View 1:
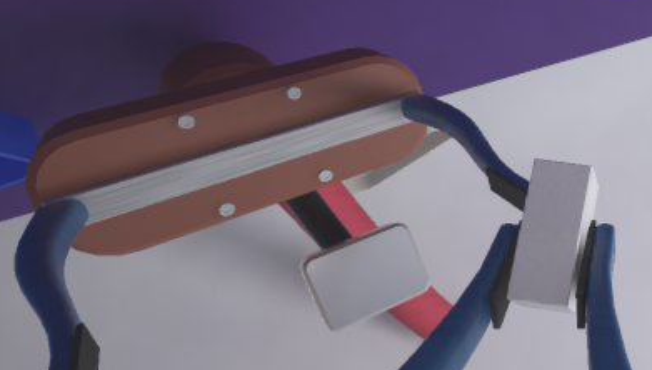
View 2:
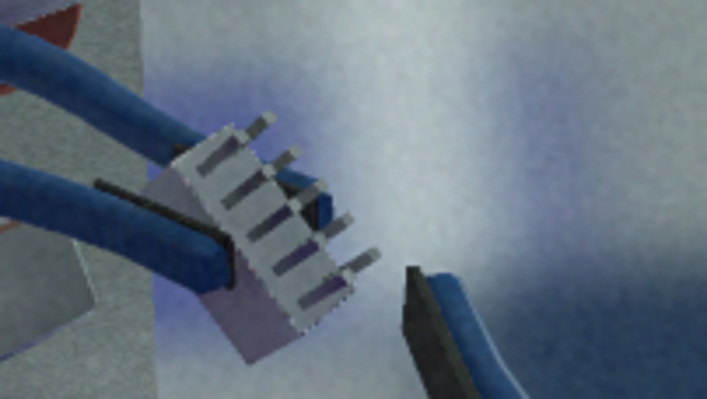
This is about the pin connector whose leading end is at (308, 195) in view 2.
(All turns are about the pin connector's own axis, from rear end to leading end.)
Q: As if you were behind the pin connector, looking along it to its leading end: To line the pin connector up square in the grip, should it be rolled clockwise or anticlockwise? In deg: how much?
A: anticlockwise, 8°

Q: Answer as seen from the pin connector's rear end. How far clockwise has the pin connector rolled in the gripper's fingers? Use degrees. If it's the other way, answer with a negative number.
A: 8

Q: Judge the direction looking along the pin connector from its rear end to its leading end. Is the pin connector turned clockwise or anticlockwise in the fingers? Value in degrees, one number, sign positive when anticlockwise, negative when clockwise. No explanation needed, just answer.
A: -8

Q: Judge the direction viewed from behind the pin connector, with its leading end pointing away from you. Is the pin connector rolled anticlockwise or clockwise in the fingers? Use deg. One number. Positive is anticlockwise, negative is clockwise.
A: -8

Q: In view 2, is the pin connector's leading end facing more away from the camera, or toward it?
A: toward
